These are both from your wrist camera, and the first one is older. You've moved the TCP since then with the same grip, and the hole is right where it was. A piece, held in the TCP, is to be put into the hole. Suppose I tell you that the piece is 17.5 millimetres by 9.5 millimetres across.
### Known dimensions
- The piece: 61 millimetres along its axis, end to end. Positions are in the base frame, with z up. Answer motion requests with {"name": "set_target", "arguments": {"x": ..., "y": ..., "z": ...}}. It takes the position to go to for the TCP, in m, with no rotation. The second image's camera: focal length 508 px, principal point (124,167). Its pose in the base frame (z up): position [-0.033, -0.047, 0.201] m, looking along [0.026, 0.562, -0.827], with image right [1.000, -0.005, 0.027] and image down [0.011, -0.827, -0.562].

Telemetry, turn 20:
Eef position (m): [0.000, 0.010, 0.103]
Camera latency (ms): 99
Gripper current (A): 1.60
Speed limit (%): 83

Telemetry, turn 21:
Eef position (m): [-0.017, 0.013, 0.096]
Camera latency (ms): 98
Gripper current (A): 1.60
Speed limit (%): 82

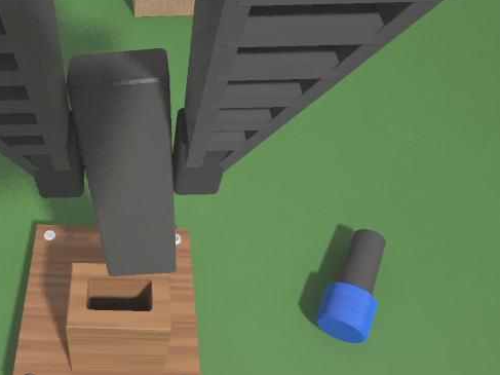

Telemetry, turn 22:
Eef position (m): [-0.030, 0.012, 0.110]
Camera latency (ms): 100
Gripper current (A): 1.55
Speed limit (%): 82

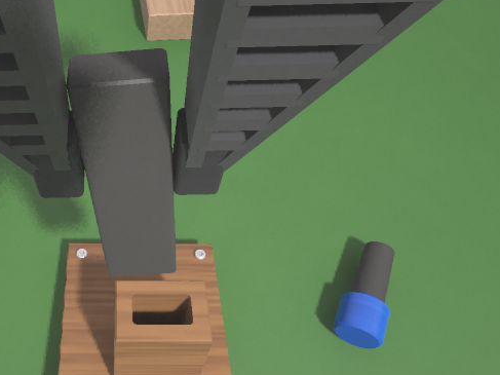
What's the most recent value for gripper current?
1.55 A
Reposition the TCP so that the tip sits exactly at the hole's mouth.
{"name": "set_target", "arguments": {"x": -0.023, "y": 0.007, "z": 0.085}}
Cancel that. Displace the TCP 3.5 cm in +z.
{"name": "set_target", "arguments": {"x": -0.030, "y": 0.012, "z": 0.145}}
